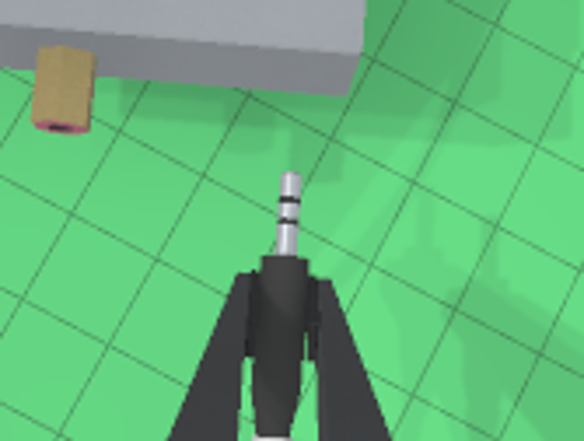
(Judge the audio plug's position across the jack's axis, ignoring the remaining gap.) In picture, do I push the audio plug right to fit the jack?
No
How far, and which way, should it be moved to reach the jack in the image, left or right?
37.7 mm left
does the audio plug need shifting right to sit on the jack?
no
